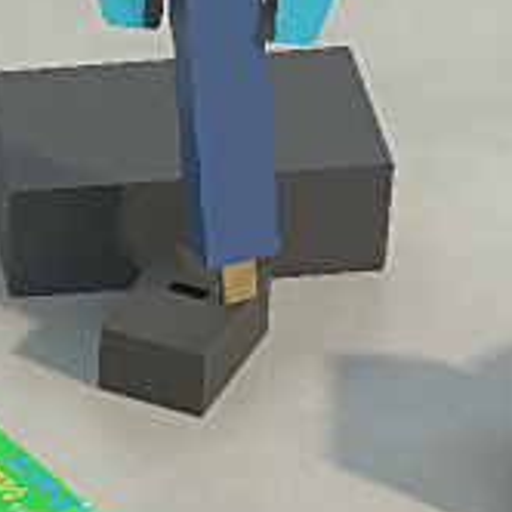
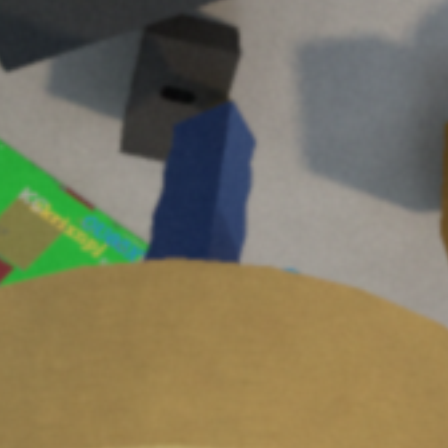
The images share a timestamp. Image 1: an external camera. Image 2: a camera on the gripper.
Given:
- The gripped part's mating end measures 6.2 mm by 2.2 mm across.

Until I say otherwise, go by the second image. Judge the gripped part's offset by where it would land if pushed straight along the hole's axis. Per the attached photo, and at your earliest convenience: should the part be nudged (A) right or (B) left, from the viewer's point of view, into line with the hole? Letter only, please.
B

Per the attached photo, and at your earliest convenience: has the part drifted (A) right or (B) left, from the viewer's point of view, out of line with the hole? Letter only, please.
A

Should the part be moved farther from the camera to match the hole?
No

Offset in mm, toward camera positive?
-2 mm

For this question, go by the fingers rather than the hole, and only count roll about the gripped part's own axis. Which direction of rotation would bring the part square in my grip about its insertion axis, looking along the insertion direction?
Clockwise

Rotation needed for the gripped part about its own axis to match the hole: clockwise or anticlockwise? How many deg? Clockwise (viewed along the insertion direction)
43° clockwise

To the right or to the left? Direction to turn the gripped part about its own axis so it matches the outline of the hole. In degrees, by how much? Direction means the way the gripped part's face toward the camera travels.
43° right

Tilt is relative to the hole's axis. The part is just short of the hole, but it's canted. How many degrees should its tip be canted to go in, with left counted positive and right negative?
+6°
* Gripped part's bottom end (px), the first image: [237, 297]
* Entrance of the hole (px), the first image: [188, 290]
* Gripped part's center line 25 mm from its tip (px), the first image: [228, 168]
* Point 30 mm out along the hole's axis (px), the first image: [196, 133]
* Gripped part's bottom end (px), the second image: [219, 105]
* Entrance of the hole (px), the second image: [177, 95]
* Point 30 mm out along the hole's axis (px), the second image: [175, 179]
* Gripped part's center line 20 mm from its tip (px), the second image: [210, 162]
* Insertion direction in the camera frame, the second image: [0.00, -0.63, 0.78]
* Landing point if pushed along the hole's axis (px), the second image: [219, 103]
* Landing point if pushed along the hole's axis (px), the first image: [237, 302]

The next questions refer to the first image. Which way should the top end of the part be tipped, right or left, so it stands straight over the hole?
It should be tipped right.

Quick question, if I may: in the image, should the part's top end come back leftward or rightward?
It should come back 6° rightward.
